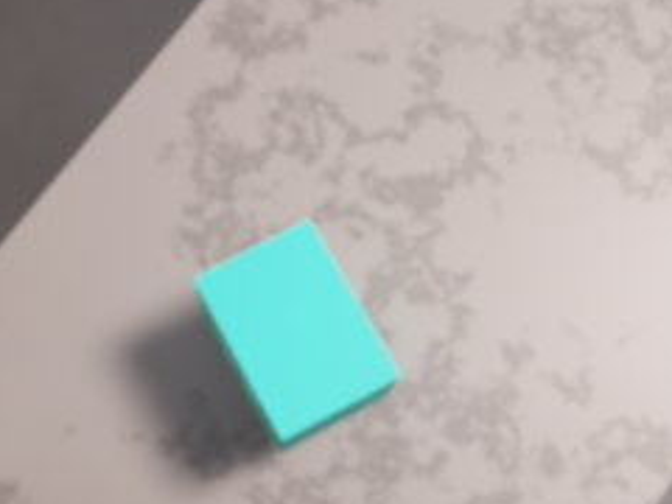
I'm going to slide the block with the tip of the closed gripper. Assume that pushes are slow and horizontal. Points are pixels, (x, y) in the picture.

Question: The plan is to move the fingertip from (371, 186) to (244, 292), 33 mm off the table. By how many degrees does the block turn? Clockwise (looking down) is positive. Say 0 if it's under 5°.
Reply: -54
